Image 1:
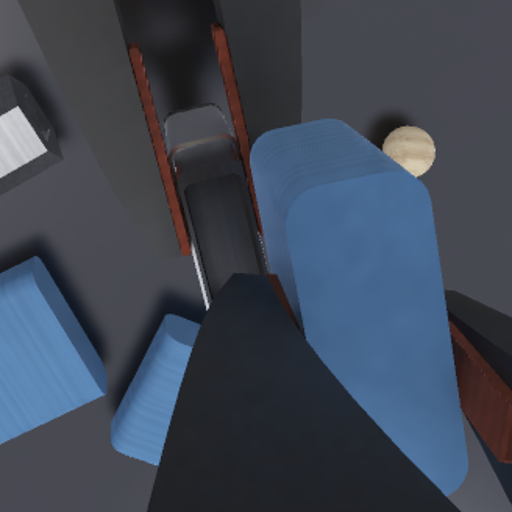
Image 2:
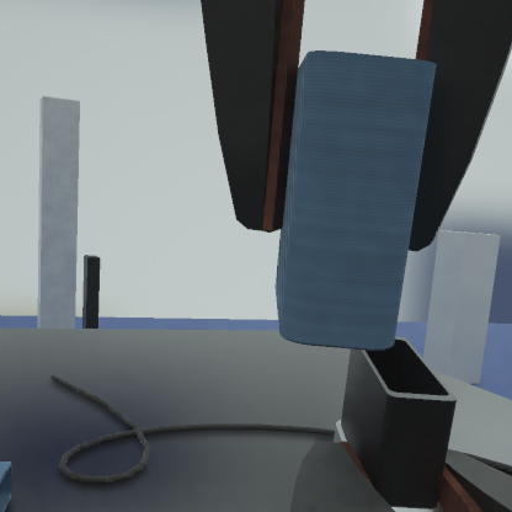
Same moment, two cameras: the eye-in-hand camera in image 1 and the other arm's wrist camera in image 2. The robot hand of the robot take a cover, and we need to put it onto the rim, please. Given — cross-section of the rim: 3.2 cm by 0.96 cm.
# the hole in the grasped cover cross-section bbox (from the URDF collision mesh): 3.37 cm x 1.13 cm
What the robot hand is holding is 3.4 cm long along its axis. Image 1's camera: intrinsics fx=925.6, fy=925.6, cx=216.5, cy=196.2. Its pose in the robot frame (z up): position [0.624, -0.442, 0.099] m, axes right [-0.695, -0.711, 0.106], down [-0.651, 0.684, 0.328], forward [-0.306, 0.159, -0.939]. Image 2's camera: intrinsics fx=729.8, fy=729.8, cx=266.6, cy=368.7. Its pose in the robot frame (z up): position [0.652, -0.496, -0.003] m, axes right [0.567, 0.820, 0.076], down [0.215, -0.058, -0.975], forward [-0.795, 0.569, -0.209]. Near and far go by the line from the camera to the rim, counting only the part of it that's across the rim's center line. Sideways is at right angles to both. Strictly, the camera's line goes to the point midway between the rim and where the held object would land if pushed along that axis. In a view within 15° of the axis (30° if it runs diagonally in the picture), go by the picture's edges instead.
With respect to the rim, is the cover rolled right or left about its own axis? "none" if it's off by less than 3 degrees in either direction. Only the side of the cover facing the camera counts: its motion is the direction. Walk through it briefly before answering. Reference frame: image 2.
Across its leading end, its midline runs from (276, 308) to (376, 317)
Matched to the rim, that would run from (276, 309) to (375, 317)
So it's rolled about 2° left
So: none
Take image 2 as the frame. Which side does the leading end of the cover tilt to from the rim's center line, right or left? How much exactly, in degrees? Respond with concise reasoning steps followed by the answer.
Leading end at (326, 313)
30 mm back along its center line: (352, 97)
If it were straight, that would be at (352, 97)
The difference has a component of 0.0 px left
At about 7.4 px/mm, that's 0.0 / 7.4 = 0.0 mm
Its back end leans asin(0.0 / 30) = 0° that way
So: 0 degrees
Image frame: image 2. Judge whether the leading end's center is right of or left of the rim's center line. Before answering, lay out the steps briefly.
Leading end at (326, 313), rim at (398, 362)
Gap along the axis ≈ 7.3 mm
Pushed straight on, it lands at (321, 360)
Its miss has a component of 76.9 px left
Scale that way ≈ 6.6 px/mm
Offset = 76.9 / 6.6 = 11.7 mm
So: Left
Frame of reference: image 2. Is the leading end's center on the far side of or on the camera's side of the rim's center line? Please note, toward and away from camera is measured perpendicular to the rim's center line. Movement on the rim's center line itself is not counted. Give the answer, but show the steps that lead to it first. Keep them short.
Image 2: leading end at (326, 313), rim at (398, 362)
Image 1: leading end at (321, 253), rim at (233, 269)
Let g be the gap along the axis, d the offset away from image 2's camera, and s the offset to the right in image 2
s ≈ -11.6 mm
In image 2 it looks 5.7 mm out along the axis: 0.96 g + 0.28 d + 0.01 s = 5.7
In image 1 it looks 1.3 mm out along the axis: 0.33 g + 0.92 d - 0.23 s = 1.3
Solving: g = 7.3 mm, d = -4.1 mm
So: Camera's side
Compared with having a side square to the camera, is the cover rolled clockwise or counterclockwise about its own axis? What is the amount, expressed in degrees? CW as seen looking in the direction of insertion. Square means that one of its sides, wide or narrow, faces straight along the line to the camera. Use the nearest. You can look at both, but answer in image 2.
Counterclockwise, 6 degrees
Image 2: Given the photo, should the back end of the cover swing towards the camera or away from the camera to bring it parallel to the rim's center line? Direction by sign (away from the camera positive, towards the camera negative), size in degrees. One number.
0
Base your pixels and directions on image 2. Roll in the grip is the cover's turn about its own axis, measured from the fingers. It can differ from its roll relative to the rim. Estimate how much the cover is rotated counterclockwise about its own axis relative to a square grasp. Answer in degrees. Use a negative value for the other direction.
17
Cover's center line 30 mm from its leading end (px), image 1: (372, 337)
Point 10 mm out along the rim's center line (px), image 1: (240, 292)
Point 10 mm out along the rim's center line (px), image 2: (408, 299)
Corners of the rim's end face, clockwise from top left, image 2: (351, 333), (405, 337), (459, 401), (389, 396)
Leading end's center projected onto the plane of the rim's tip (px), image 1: (312, 239)
